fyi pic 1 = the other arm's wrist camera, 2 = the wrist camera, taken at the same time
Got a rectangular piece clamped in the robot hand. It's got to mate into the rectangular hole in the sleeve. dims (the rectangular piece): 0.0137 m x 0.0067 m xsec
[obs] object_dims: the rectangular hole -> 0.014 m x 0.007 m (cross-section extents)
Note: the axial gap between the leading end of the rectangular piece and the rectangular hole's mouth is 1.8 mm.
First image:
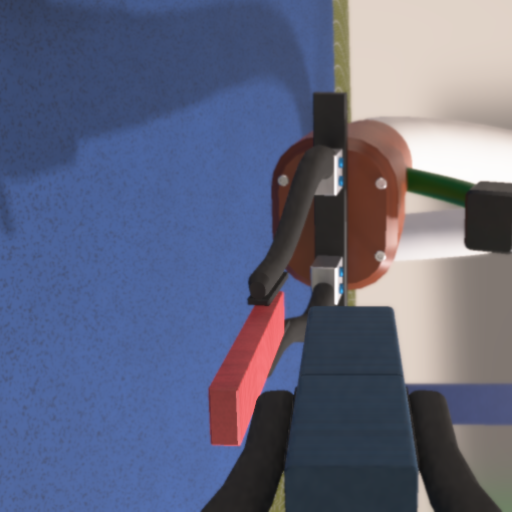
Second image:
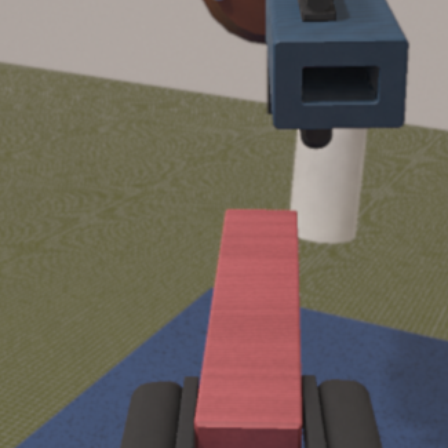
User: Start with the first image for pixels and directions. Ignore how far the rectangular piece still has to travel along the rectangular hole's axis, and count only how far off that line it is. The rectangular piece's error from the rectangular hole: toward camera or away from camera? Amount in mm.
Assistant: Away from camera, 19.2 mm.
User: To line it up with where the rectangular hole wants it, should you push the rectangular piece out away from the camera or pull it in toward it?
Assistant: Pull in
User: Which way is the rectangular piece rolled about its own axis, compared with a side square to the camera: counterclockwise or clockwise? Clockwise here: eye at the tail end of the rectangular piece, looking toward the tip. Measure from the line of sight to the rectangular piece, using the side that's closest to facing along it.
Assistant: clockwise
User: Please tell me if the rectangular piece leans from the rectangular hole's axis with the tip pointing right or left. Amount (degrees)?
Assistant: left, 3.5 deg
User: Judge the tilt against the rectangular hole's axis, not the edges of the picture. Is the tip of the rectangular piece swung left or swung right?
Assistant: It's swung left.
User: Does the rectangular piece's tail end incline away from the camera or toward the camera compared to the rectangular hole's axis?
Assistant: away
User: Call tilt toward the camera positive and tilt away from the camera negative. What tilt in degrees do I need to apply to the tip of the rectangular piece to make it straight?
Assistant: -2.0°
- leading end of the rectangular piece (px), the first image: [223, 417]
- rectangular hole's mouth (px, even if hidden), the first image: [351, 360]
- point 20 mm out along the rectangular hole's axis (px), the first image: [351, 321]
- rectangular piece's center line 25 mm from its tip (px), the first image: [246, 368]
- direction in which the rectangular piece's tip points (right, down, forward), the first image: [-0.05, 0.21, -0.98]
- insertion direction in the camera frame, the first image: [0.00, 0.25, -0.97]
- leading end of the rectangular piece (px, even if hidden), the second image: [261, 224]
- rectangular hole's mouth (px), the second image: [340, 85]
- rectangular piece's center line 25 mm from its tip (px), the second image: [257, 288]
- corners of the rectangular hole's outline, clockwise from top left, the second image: [301, 67], [379, 66], [377, 102], [301, 103]
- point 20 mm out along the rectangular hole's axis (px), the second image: [351, 127]
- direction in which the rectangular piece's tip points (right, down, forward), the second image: [0.05, -0.34, 0.94]
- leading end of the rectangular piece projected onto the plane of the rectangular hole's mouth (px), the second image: [261, 220]
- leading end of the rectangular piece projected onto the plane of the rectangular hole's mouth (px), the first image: [222, 422]
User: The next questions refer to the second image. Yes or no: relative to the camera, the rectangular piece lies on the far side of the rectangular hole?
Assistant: Yes
